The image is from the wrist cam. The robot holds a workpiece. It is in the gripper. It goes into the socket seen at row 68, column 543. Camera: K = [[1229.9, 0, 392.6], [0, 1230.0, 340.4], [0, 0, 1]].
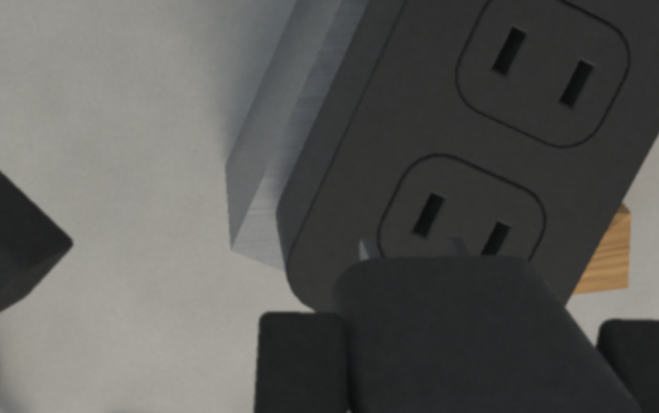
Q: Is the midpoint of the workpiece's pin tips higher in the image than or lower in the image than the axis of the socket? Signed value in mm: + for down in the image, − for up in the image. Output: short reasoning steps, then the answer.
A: Leading end at (408, 257), socket at (543, 68)
Gap along the axis ≈ 31.5 mm
Pushed straight in, it lands at (379, 196)
Its miss has a component of 122.9 px down in the image
Scale that way ≈ 6.05 px/mm
Offset = 122.9 / 6.05 = 20.3 mm
Answer: 20.3
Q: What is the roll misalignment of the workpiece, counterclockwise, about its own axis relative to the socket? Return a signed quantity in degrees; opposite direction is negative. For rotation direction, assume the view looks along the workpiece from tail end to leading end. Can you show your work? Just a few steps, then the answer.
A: Across its leading end, its midline runs from (359, 258) to (457, 256)
Matched to the socket, that would run from (364, 239) to (452, 274)
So it's rolled about 23° counterclockwise
Answer: 23
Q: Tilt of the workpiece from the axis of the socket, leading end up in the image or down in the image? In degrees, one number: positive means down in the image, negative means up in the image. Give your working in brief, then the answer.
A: Leading end at (408, 257)
30 mm back along its center line: (453, 347)
If it were straight, that would be at (447, 337)
The difference has a component of 10.6 px down in the image
At about 7.7 px/mm, that's 10.6 / 7.7 = 1.4 mm
Its tail end leans asin(1.4 / 30) = 3° that way, so its leading end points up in the image
Answer: -3
